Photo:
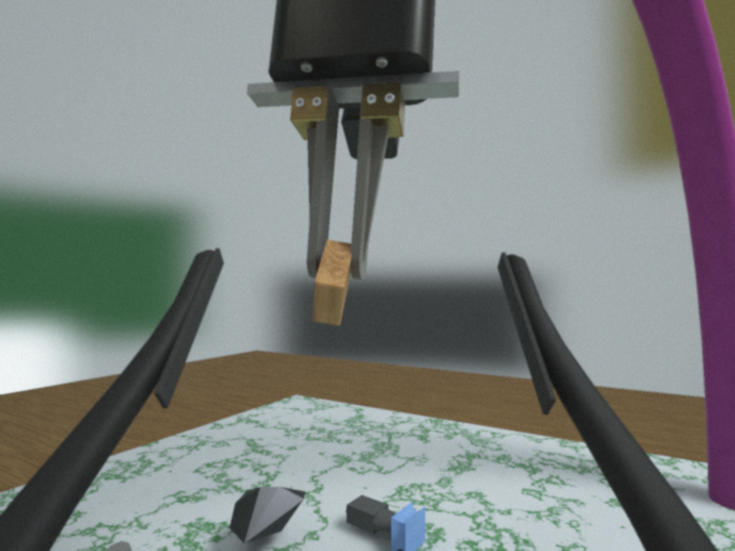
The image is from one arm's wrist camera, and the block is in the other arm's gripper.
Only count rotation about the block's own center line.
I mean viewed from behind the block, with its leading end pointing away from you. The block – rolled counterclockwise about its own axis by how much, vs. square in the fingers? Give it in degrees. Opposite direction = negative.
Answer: 13
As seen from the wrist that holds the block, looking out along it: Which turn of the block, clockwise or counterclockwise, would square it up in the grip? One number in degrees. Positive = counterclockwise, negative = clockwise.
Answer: -13
